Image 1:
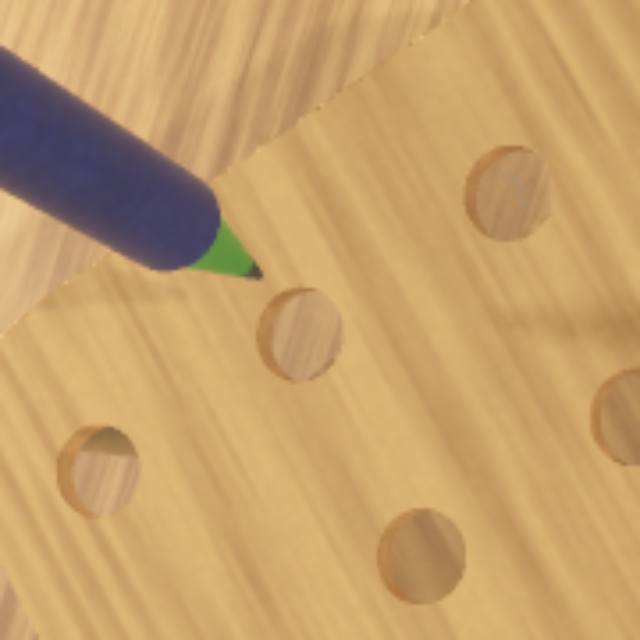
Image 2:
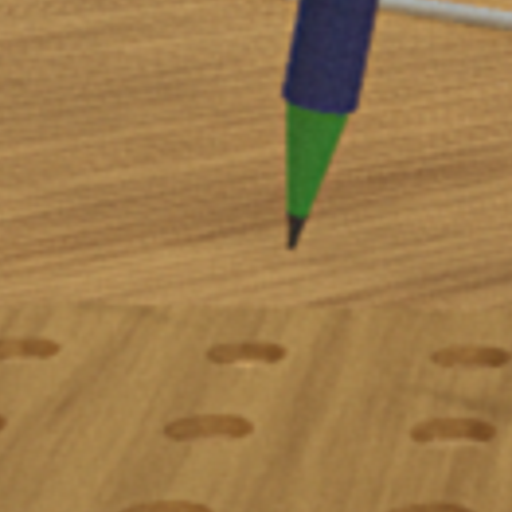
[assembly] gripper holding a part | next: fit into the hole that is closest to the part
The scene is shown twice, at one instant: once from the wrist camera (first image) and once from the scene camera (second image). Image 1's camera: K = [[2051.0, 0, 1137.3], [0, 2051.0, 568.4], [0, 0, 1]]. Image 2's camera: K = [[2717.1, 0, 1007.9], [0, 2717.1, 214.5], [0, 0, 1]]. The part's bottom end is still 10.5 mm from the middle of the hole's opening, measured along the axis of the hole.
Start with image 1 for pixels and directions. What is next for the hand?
Tilt the part's tail end 7.5° down in the image and 8.3° away from the camera, pivoting on its leading end. Move the part 3.8 mm down in the image and 2.2 mm away from the camera. Then push it straight in.
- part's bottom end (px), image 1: (258, 275)
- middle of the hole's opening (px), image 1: (299, 334)
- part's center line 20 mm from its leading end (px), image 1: (134, 200)
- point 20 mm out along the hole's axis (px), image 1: (144, 296)
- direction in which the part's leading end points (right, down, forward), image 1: [0.00, 0.12, 0.99]
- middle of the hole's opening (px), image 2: (246, 353)
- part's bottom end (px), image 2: (290, 248)
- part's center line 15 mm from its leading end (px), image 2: (319, 103)
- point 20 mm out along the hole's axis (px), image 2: (243, 156)
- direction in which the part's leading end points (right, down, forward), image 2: [-0.25, 0.94, 0.24]
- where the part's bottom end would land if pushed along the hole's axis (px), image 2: (292, 350)
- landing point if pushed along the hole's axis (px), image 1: (334, 296)
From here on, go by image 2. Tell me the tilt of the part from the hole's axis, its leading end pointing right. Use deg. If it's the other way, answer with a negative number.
-10.9
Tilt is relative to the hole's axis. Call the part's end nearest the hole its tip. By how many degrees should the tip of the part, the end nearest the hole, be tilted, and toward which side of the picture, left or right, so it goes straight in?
10.9° to the right
